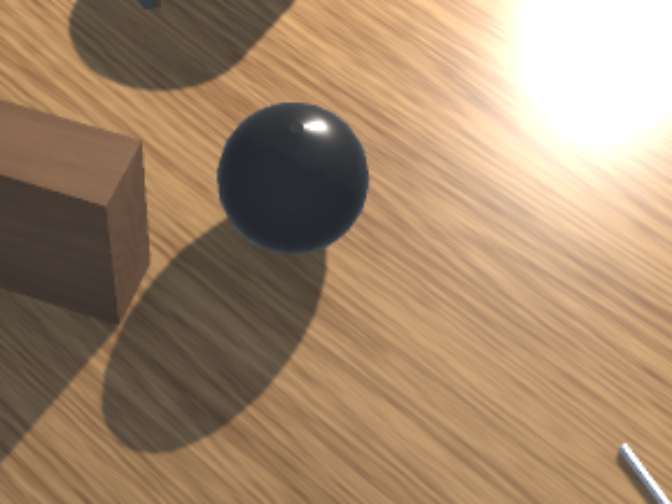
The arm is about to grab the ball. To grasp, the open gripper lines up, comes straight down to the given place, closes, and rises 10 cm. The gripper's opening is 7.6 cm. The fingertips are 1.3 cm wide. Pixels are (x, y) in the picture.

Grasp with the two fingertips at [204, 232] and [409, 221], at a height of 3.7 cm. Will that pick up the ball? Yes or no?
No
